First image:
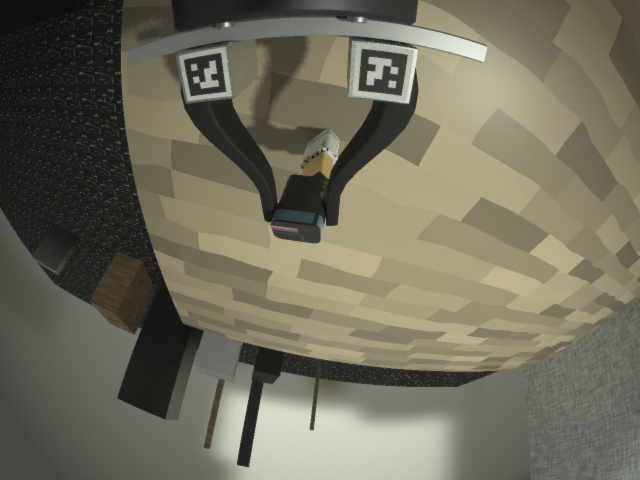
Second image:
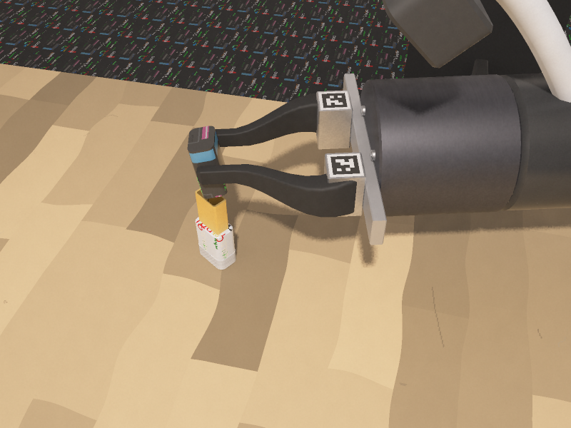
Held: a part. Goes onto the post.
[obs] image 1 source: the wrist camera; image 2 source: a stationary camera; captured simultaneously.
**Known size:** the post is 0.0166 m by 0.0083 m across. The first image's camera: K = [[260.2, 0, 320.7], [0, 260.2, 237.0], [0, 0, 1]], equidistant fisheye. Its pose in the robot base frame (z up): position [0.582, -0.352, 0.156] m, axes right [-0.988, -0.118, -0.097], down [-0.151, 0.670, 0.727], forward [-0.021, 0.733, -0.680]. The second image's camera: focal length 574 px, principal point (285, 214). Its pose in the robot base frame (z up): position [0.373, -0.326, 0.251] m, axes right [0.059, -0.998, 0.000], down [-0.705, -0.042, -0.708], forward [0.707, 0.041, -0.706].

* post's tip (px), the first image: (314, 183)
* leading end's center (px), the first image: (310, 185)
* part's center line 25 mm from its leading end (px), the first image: (297, 225)
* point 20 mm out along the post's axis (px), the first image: (309, 208)
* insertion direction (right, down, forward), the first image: [0.10, -0.73, 0.68]
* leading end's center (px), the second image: (215, 185)
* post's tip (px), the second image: (210, 195)
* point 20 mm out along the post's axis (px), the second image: (206, 166)
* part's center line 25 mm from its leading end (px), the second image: (203, 144)
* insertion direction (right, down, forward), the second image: [0.00, 0.71, 0.71]
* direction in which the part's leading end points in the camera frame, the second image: [0.16, 0.75, 0.64]
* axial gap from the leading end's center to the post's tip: 6 mm
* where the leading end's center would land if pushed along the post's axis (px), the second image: (216, 193)
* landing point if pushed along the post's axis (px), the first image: (311, 178)

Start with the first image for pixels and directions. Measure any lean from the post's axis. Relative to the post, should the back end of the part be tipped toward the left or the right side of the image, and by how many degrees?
Toward the right side, 3 degrees

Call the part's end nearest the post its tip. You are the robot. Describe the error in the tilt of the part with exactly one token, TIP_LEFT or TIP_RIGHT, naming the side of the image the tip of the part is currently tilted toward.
TIP_RIGHT

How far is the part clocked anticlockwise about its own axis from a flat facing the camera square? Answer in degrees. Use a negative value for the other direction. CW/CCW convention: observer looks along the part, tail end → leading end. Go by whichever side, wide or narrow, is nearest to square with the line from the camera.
16

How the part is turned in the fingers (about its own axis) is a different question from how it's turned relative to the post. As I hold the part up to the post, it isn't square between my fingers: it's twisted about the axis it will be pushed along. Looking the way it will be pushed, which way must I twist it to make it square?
Clockwise

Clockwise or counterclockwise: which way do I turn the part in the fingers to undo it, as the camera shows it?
clockwise

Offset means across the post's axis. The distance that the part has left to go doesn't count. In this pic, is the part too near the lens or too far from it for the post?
Too near

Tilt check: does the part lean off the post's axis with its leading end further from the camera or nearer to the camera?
nearer

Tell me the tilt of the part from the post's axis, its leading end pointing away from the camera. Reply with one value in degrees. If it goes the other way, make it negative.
-10

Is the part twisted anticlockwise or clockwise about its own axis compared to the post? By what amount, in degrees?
clockwise, 40°

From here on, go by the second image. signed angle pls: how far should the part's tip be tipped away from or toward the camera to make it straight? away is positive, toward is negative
+6°

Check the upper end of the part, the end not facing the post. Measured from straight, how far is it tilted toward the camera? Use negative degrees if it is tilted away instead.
-6°
